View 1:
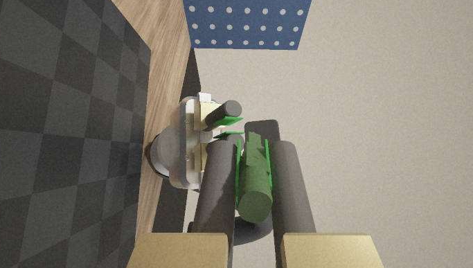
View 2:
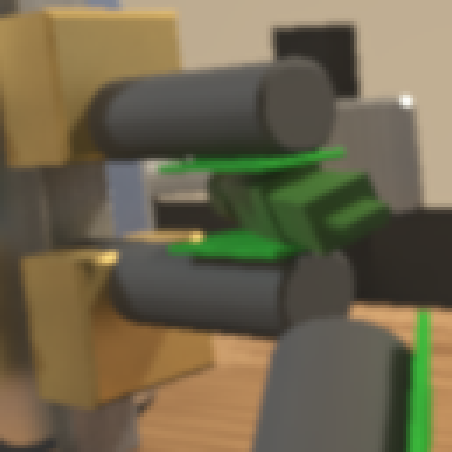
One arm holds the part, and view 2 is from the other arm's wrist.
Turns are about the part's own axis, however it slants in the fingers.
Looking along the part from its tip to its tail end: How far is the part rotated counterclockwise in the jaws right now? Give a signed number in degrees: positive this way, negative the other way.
18.7
